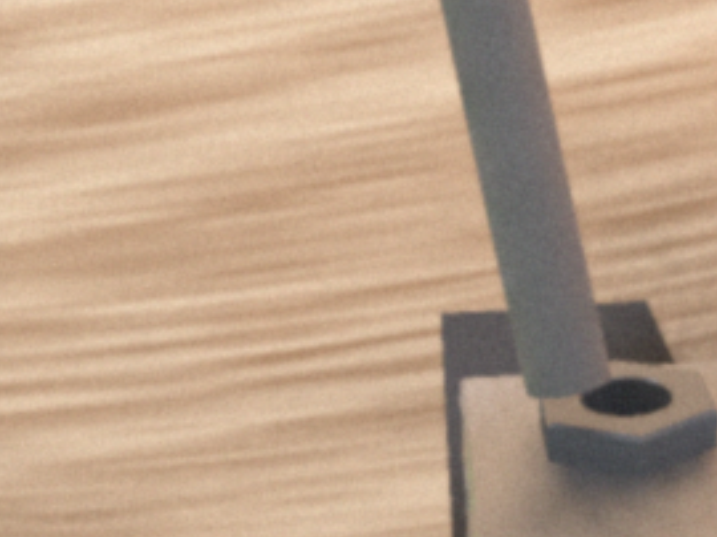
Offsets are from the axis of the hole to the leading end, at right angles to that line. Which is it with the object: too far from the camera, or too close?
Too close to the camera, 4 mm.

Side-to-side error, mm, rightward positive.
-5 mm

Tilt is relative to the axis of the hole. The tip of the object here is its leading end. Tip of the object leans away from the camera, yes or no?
No

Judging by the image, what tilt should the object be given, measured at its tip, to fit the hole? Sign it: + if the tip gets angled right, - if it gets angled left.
-11°

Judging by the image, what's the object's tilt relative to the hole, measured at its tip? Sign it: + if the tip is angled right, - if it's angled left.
11°

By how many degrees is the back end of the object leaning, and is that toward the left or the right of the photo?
11°, toward the left.
